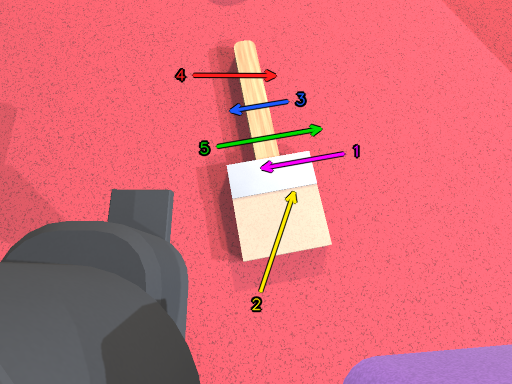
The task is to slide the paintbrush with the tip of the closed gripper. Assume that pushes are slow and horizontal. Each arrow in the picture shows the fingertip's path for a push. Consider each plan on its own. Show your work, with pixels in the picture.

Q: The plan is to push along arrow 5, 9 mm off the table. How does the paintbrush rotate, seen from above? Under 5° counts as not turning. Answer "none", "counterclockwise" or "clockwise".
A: Center of mass: (269, 167)
Path: (217, 146) to (319, 128)
Looking along the push, its line passes 23 mm left of the center of mass.
Pushing on the left turns it clockwise.
Answer: clockwise

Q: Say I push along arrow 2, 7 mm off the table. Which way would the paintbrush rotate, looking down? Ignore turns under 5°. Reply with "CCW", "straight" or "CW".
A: Center of mass: (269, 167)
Path: (260, 291) to (293, 193)
Looking along the push, its line passes 24 mm right of the center of mass.
Pushing on the right turns it counterclockwise.
Answer: CCW

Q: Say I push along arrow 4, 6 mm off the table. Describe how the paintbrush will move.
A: Center of mass: (269, 167)
Path: (194, 75) to (274, 75)
Looking along the push, its line passes 81 mm left of the center of mass.
Pushing on the left turns it clockwise.
Answer: It slides, and turns clockwise by about 15° (seen from above).
